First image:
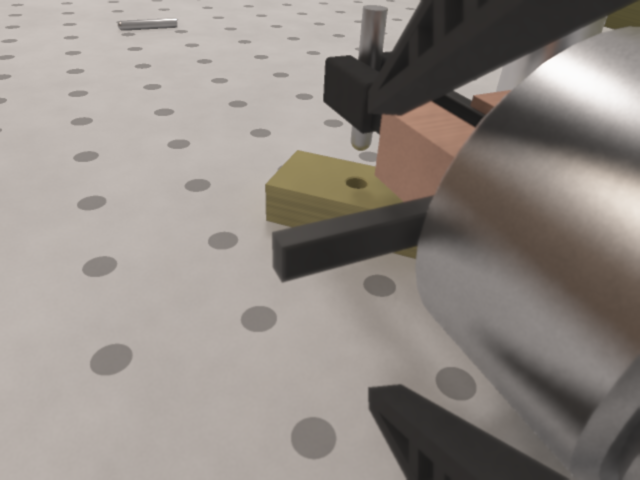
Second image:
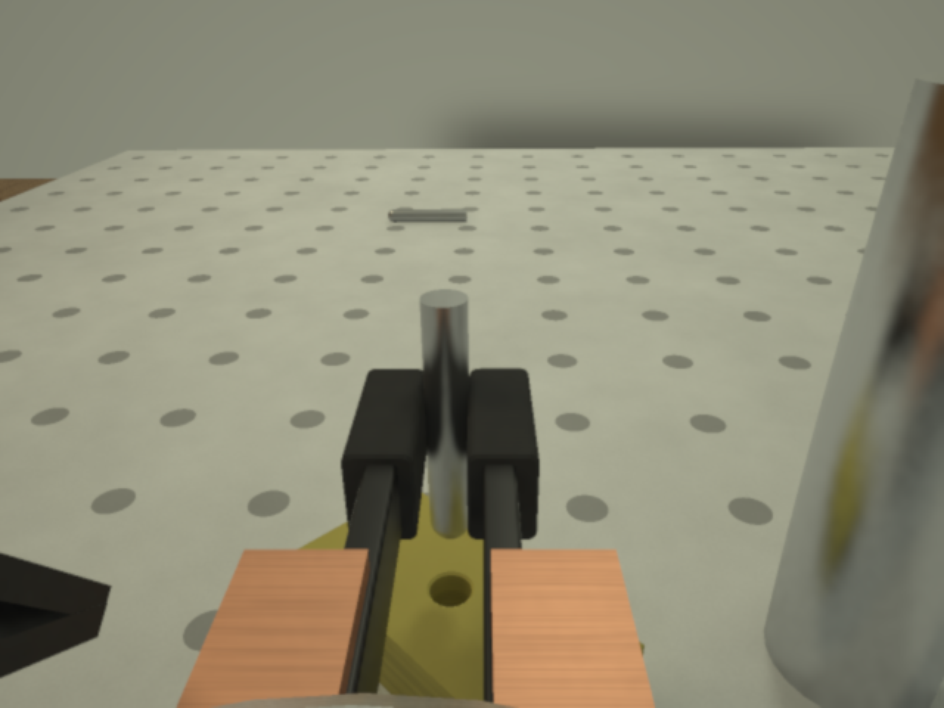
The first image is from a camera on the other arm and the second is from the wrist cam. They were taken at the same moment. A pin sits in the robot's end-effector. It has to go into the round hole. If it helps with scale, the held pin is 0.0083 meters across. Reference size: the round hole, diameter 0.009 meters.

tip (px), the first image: (360, 149)
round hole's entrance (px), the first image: (356, 182)
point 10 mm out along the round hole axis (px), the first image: (359, 160)
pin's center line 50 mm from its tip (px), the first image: (374, 12)
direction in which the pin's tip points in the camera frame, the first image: [-0.05, 0.80, 0.60]
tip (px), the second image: (451, 533)
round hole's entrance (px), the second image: (450, 588)
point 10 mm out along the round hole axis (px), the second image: (449, 552)
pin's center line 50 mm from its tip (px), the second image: (444, 305)
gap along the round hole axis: 14.2 mm
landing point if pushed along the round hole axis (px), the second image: (452, 586)
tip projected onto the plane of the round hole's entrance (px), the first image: (356, 181)
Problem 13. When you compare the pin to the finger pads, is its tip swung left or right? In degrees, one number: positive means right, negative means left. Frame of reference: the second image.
0
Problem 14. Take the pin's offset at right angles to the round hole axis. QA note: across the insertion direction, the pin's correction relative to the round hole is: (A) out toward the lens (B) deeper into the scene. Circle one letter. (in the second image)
A
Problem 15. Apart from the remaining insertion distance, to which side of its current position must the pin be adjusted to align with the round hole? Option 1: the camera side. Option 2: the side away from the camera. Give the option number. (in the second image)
1
